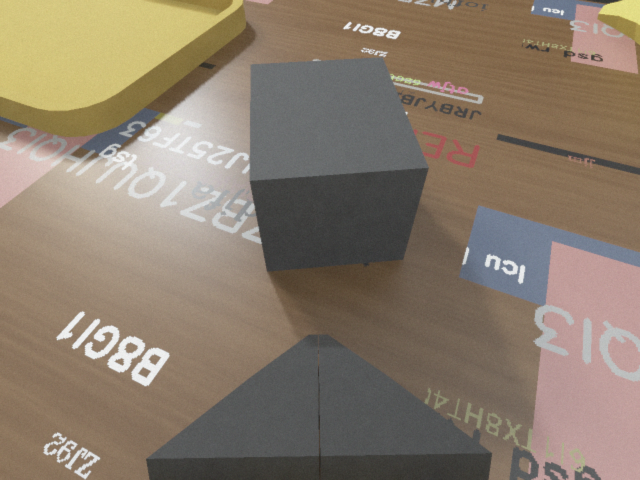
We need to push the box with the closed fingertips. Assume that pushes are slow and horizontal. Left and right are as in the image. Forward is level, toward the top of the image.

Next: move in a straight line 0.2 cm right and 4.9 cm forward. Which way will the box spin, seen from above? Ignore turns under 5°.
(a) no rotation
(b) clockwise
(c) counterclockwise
a
